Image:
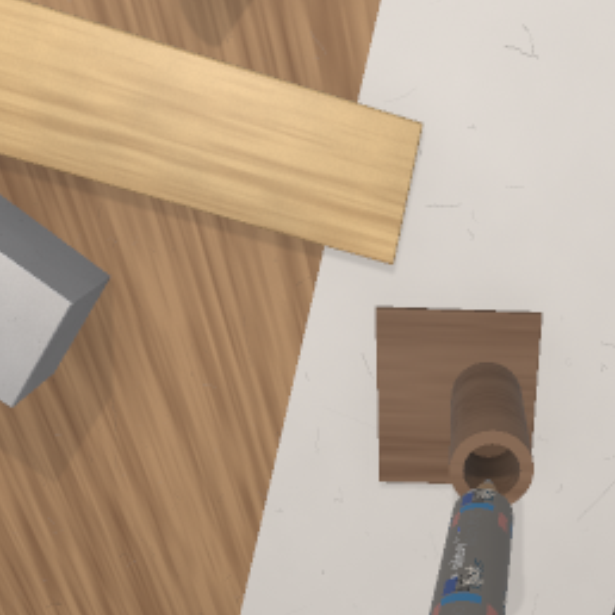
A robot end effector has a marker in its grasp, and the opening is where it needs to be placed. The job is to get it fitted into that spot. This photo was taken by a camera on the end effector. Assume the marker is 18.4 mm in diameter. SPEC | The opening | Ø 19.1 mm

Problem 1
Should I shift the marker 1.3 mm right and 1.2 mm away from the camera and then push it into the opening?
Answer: No. Tilt the marker's rear end 5 deg right, pivoting on its leading end. Then make that move, and slide it straight in.
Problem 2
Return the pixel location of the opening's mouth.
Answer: (491, 471)
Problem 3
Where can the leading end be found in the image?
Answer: (488, 481)
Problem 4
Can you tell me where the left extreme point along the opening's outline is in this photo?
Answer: (463, 473)
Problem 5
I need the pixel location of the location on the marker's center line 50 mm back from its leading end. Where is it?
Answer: (476, 555)
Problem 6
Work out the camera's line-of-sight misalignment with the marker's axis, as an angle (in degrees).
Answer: 24 deg
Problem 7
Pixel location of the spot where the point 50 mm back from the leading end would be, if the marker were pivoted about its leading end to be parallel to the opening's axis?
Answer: (493, 558)
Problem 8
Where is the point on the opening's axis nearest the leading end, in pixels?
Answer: (492, 485)
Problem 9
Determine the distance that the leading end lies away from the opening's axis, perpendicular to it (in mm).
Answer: 1.8 mm
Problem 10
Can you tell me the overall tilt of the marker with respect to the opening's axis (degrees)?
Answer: 5 deg
